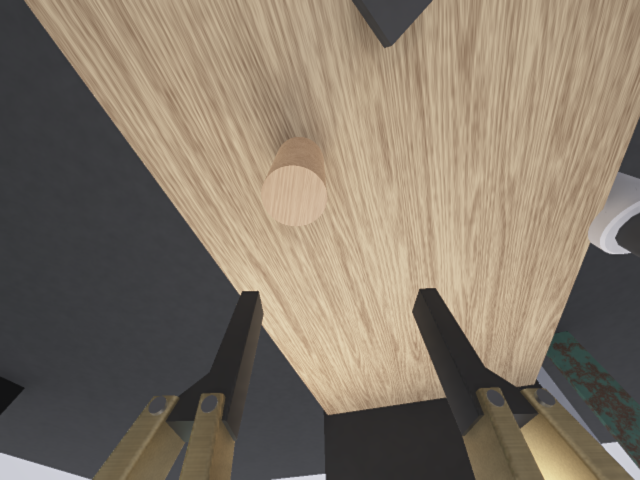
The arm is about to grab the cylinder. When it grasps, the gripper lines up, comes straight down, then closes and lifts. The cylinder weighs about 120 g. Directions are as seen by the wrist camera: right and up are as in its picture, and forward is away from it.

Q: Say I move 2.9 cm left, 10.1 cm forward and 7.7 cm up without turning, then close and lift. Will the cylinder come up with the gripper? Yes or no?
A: Yes

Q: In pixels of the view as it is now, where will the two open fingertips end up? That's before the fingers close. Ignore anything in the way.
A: (256, 187) and (339, 186)
